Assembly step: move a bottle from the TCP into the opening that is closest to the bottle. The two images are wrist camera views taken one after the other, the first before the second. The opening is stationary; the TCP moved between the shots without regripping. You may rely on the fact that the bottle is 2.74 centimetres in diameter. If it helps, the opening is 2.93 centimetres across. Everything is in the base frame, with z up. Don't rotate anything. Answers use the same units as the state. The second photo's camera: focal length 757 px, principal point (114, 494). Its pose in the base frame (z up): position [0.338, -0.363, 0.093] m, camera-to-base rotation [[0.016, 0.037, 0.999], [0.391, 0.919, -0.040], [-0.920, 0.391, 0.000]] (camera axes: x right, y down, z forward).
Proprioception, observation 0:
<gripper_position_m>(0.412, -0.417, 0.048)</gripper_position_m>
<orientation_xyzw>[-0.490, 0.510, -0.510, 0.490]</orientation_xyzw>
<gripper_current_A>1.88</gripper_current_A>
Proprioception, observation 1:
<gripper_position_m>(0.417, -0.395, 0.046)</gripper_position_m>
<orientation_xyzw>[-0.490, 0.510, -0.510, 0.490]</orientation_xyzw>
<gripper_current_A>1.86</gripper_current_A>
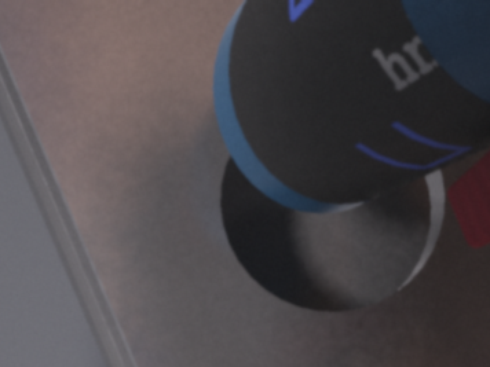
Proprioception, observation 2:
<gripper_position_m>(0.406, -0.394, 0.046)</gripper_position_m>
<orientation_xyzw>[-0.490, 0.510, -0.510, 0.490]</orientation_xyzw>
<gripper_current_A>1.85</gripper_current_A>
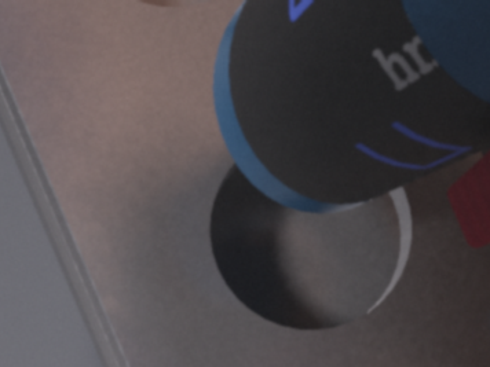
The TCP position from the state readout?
(0.406, -0.394, 0.046)
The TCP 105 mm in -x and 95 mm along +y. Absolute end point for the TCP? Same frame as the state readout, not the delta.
(0.301, -0.299, 0.046)
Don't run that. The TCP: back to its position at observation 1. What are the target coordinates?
(0.417, -0.395, 0.046)
